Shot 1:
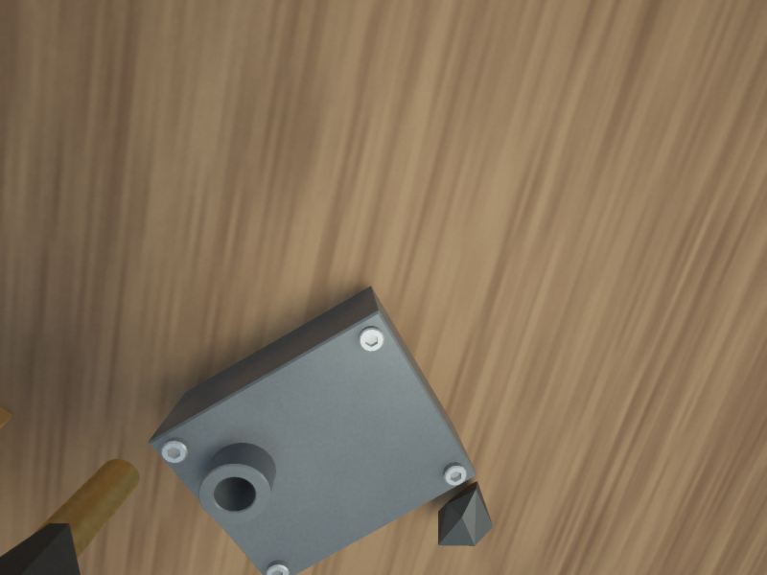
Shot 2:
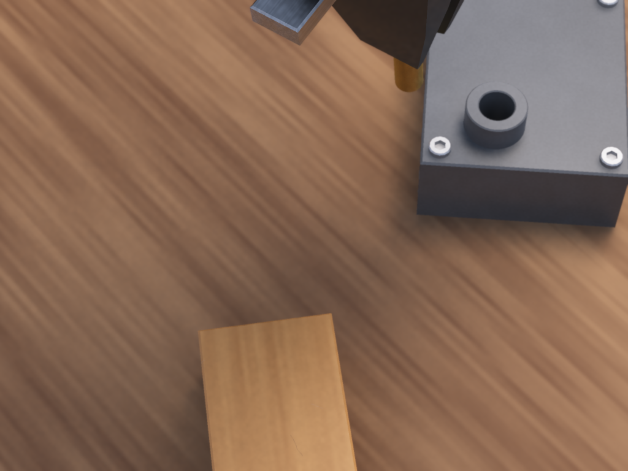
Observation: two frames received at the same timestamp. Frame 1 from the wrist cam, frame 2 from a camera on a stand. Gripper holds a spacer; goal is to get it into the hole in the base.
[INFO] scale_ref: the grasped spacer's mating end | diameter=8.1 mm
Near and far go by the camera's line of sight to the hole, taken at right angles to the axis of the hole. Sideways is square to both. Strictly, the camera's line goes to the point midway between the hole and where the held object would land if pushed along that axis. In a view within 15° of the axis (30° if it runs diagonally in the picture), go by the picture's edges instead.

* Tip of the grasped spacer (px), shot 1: [119, 476]
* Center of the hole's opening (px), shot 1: [234, 495]
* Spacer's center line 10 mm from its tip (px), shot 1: [85, 513]
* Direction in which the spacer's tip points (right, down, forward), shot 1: [0.00, -0.23, 0.97]
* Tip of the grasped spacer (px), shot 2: [409, 80]
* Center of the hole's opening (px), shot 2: [496, 105]
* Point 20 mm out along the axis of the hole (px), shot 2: [503, 62]
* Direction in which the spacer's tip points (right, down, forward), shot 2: [0.09, 0.45, 0.89]
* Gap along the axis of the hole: 16.3 mm
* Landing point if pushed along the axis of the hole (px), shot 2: [407, 114]
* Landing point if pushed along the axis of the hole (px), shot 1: [154, 430]
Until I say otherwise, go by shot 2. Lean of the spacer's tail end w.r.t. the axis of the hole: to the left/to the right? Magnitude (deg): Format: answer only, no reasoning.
3° left
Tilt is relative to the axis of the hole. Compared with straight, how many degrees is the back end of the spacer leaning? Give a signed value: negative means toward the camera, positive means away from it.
-5°
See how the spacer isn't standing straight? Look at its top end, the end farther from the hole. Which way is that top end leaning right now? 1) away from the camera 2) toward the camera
2
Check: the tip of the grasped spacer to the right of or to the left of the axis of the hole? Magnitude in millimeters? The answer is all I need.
25.8 mm left
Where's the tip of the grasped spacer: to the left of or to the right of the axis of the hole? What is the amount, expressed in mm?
25.8 mm left
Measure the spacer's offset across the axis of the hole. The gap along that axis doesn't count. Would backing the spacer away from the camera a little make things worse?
No
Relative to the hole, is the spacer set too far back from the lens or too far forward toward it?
Too far forward toward the lens, 6.2 mm.
